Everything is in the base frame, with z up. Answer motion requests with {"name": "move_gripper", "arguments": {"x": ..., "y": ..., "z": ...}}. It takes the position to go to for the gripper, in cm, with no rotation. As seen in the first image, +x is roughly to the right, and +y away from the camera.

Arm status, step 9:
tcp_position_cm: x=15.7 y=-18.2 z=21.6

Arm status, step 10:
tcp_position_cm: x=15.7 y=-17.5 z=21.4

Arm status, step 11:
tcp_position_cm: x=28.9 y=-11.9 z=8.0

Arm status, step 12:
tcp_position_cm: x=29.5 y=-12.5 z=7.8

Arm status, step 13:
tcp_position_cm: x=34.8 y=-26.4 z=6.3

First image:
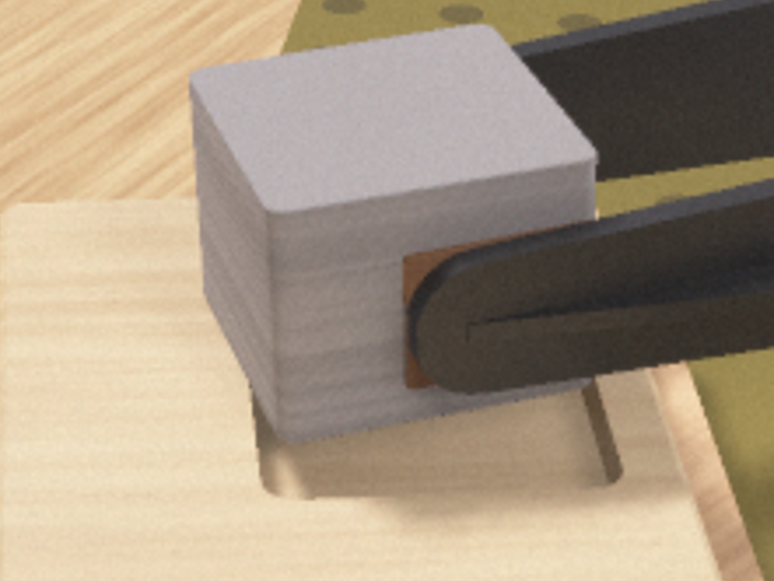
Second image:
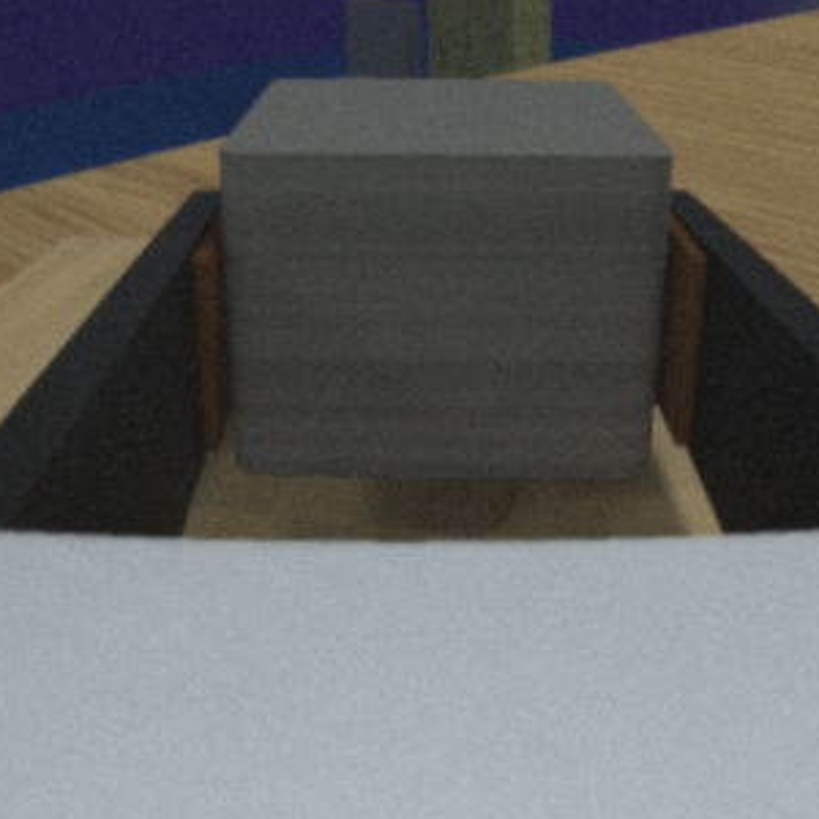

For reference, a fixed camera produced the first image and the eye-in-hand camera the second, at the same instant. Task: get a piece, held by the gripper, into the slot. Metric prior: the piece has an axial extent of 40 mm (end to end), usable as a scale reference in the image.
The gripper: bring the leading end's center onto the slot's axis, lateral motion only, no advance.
{"name": "move_gripper", "arguments": {"x": 35.3, "y": -27.8, "z": 6.3}}
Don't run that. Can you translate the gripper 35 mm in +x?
{"name": "move_gripper", "arguments": {"x": 38.3, "y": -26.4, "z": 6.3}}
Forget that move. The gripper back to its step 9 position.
{"name": "move_gripper", "arguments": {"x": 15.7, "y": -18.2, "z": 21.6}}
